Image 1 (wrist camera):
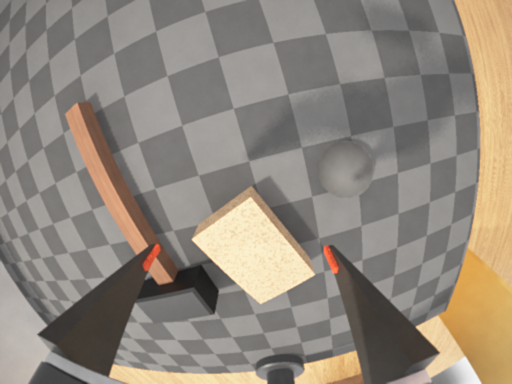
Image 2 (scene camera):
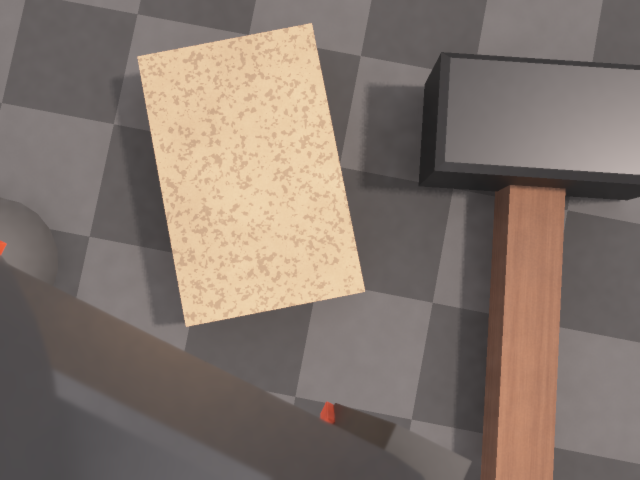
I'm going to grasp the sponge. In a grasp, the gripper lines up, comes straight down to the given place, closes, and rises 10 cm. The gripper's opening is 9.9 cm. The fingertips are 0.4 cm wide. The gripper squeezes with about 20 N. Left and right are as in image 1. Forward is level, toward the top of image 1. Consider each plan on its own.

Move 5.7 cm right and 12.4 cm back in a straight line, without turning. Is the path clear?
Yes.

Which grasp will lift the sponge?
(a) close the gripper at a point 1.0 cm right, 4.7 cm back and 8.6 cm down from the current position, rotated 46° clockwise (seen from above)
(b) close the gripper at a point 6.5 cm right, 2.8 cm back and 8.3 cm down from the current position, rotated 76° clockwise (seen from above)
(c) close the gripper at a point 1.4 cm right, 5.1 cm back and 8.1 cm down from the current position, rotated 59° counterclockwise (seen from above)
(c)

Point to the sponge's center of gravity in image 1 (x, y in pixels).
(256, 250)

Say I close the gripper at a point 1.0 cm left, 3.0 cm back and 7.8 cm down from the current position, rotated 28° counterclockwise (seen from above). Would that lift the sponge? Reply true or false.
true

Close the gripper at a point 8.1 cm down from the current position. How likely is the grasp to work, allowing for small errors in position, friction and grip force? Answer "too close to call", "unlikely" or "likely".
unlikely

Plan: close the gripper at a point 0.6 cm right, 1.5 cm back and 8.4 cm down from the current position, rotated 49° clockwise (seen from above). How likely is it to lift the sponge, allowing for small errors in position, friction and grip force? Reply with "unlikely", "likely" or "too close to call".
unlikely

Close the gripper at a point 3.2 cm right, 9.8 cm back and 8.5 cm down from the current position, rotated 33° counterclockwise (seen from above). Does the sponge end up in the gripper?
Yes

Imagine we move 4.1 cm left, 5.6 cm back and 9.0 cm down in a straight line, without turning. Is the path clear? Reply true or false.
false

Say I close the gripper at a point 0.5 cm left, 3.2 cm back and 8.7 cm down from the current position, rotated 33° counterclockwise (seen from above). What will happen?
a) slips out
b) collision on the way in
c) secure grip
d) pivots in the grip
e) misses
c

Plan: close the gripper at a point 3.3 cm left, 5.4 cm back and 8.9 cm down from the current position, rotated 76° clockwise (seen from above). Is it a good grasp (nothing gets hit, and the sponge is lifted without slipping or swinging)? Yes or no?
No
